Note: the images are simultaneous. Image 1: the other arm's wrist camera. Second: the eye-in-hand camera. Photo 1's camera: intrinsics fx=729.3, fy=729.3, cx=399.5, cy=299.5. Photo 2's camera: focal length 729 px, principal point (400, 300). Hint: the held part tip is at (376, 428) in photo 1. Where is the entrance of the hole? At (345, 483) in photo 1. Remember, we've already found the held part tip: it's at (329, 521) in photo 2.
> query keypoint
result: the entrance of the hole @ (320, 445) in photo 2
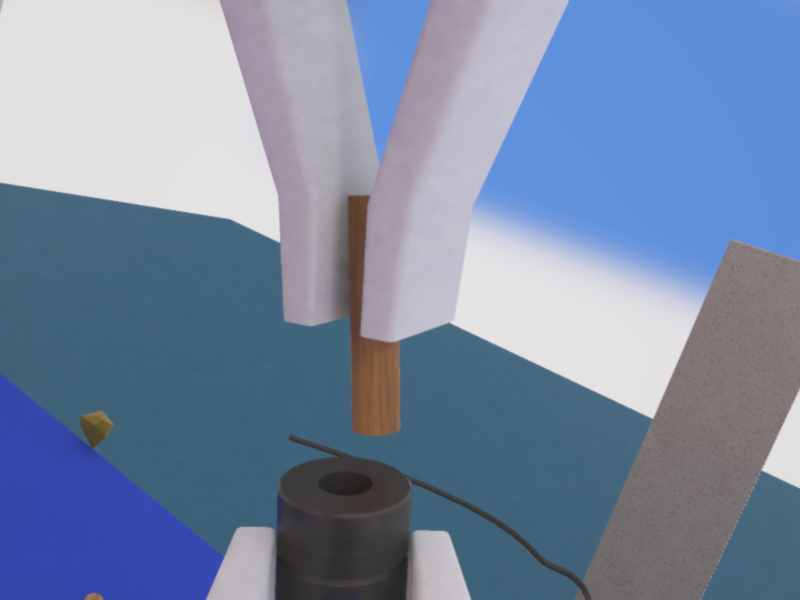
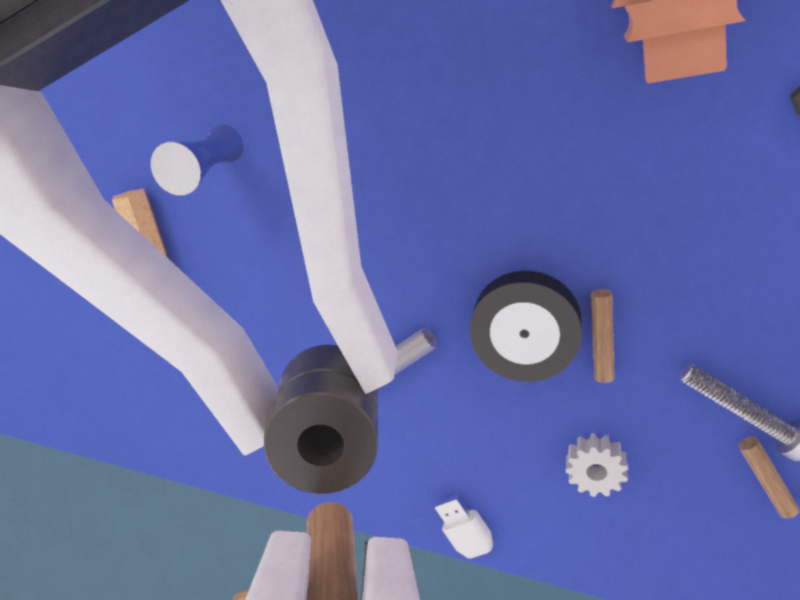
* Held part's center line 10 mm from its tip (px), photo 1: (375, 368)
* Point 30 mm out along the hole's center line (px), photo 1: (353, 284)
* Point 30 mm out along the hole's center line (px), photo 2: (304, 555)
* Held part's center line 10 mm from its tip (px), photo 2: (330, 559)
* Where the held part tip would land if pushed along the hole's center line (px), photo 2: (331, 507)
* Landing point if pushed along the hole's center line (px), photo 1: (375, 452)
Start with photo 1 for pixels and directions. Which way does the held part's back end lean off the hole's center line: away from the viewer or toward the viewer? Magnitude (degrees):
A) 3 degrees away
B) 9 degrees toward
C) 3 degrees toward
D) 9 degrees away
A
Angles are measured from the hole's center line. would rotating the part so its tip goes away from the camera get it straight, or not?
yes
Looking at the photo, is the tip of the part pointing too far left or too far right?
It's pointing too far right.
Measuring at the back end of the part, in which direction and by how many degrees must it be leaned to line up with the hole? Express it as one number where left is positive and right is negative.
-3°
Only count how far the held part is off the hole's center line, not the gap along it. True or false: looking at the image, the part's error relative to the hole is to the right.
True
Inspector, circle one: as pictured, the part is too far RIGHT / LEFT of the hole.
Right
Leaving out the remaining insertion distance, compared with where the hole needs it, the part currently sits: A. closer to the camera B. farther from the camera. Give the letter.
B
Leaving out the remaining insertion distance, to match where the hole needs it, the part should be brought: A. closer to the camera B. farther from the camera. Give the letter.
A
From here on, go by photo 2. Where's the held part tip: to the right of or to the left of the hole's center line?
Right
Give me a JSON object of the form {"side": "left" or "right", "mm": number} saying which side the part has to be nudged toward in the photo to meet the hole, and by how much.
{"side": "left", "mm": 3.3}
